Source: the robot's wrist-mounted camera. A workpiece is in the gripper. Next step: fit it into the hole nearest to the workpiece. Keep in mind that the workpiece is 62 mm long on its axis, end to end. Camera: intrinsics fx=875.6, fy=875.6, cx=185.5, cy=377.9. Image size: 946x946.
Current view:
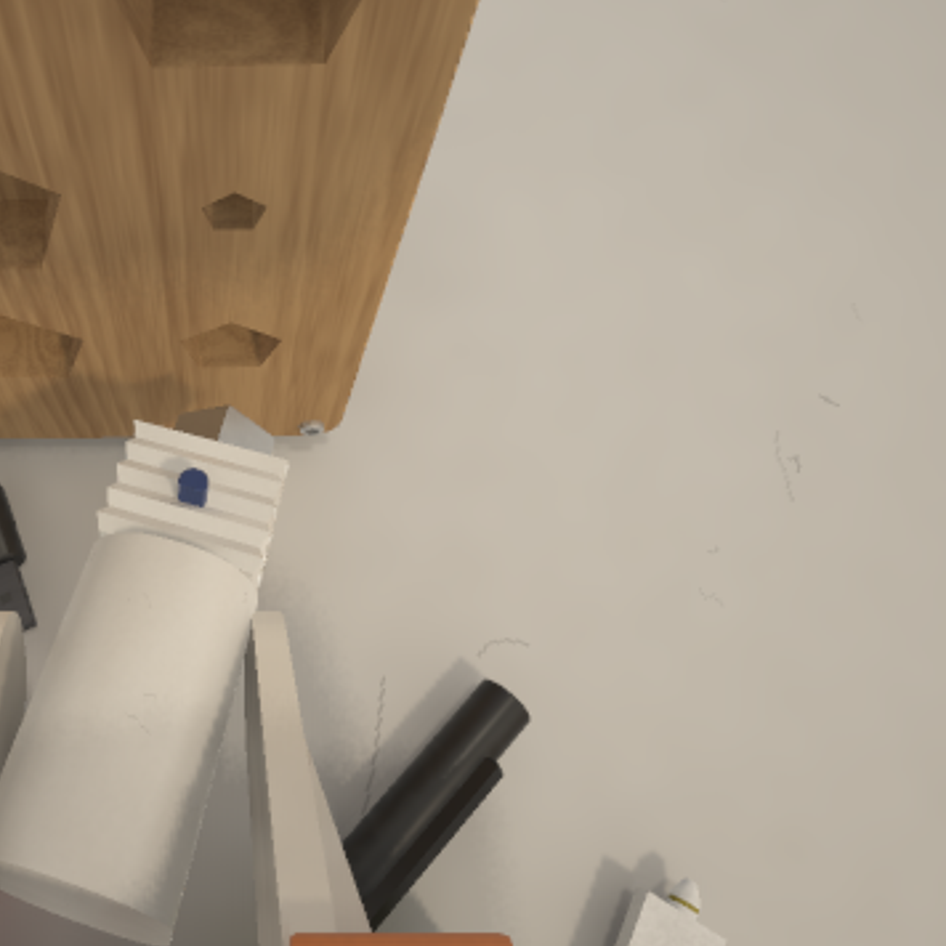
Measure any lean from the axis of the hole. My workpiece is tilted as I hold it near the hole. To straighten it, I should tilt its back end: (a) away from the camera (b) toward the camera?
a
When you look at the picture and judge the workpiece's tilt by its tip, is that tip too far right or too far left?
The tip is too far right.
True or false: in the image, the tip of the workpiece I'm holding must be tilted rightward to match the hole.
False
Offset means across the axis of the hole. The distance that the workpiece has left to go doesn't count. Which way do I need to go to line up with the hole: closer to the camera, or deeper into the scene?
Deeper into the scene.
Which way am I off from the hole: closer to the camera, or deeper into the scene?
Closer to the camera.
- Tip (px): (226, 433)
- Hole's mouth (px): (230, 348)
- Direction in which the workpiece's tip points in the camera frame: [0.28, -0.75, 0.60]
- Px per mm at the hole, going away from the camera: 3.0
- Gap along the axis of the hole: 15.0 mm
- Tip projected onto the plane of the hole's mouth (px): (224, 342)
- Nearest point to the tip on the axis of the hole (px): (232, 438)
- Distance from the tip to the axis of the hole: 2.2 mm
